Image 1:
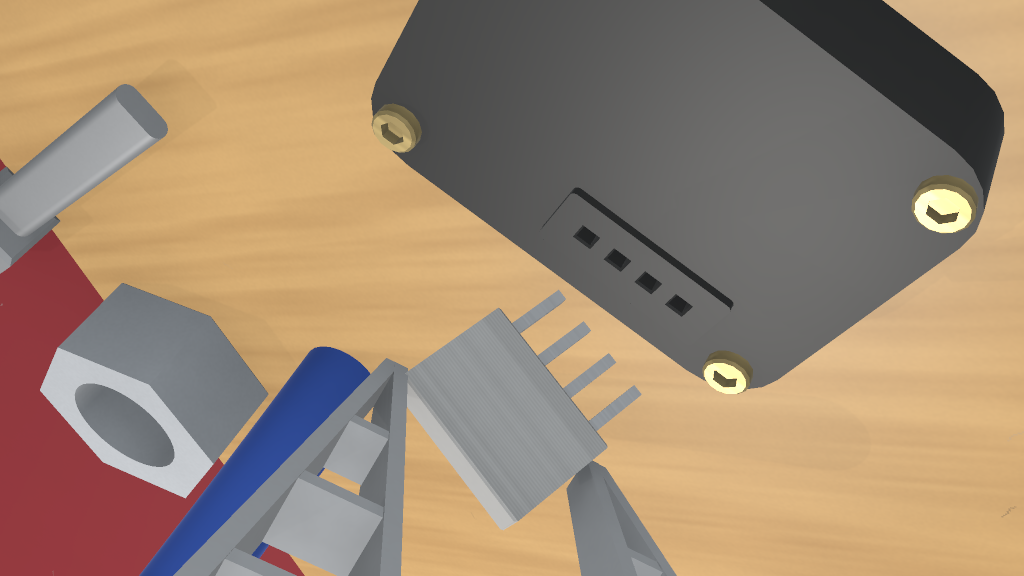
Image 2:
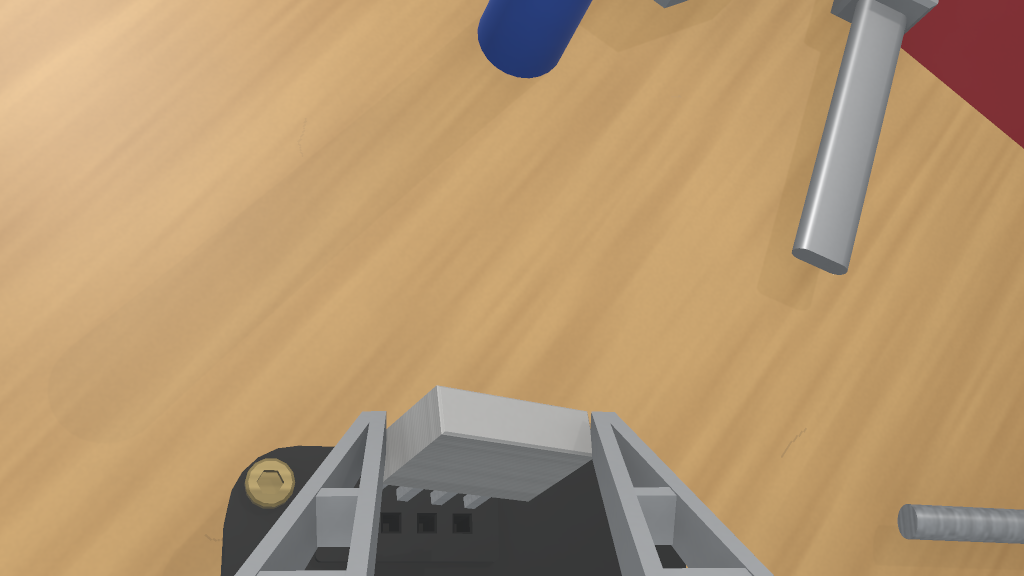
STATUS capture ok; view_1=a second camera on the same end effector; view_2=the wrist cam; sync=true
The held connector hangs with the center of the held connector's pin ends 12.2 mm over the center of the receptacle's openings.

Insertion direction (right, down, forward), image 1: [0.42, -0.64, 0.64]
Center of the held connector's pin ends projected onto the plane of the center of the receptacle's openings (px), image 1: (631, 282)
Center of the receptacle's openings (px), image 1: (632, 271)
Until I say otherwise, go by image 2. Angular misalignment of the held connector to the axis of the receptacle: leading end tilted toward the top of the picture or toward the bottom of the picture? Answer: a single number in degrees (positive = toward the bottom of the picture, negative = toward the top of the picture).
+14
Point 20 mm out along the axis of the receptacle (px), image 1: (574, 376)
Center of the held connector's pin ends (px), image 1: (597, 343)
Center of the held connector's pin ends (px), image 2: (419, 497)
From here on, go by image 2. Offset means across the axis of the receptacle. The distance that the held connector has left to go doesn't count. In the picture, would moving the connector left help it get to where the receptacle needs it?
No
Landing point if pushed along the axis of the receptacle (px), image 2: (402, 510)
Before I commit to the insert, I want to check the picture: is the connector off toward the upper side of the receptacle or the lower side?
It's off toward the upper side in the picture.
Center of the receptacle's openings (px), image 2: (409, 523)
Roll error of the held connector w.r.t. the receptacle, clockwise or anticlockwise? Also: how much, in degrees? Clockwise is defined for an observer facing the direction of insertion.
0°
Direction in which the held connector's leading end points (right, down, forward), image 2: [-0.54, 0.49, 0.68]
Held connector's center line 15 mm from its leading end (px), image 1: (510, 410)
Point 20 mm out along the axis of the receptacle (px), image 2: (438, 501)
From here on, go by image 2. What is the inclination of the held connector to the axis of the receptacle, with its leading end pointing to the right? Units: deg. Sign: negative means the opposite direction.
-18
